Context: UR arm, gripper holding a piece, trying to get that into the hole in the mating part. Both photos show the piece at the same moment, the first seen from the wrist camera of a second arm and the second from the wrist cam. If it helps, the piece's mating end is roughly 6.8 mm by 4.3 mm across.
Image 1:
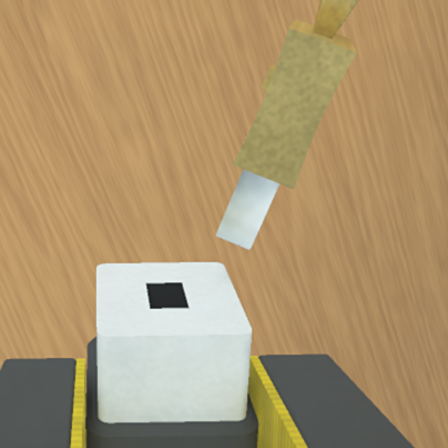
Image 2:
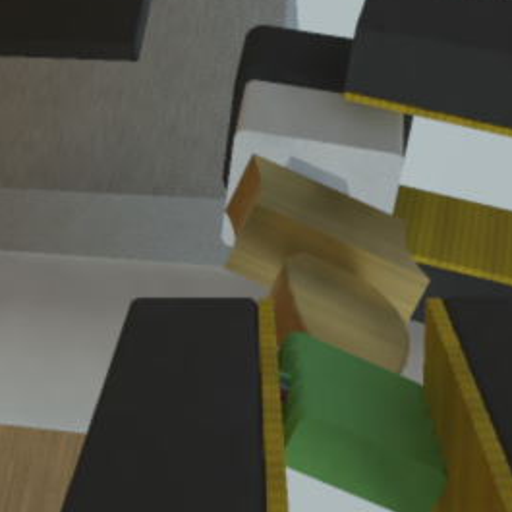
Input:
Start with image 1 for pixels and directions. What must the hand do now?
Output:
Swing the piece's rear end 19 deg to the left and 2 deg further from the camera, pivoting on its tip. Twist it 18 deg anticlockwise, as seen from its rear end. Move the piece 8 mm to the left and 2 mm nearer to the camera. Then guide it straight in.
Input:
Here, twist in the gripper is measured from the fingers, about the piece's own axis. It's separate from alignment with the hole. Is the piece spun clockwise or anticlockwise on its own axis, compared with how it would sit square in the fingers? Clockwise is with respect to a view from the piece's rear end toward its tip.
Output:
clockwise
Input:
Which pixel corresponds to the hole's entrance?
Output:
[166, 295]
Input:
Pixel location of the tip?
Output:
[235, 233]
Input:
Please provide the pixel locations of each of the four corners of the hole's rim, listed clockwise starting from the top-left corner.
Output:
[145, 282], [182, 282], [189, 308], [149, 308]
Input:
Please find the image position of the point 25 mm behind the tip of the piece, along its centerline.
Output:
[321, 35]
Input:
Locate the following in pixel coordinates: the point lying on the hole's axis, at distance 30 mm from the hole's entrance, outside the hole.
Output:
[171, 50]
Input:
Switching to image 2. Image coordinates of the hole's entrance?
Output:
[309, 201]
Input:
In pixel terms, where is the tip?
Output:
[309, 183]
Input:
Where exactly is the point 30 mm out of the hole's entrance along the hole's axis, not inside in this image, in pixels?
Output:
[289, 385]
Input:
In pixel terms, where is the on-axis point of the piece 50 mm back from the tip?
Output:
[354, 416]
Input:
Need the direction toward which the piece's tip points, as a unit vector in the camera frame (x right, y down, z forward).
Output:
[-0.01, -0.21, 0.98]
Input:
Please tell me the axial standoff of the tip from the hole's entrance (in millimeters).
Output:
8 mm
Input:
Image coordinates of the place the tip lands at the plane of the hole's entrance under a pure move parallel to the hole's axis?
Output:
[314, 143]
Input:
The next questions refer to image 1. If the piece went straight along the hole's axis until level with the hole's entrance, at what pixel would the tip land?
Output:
[232, 291]
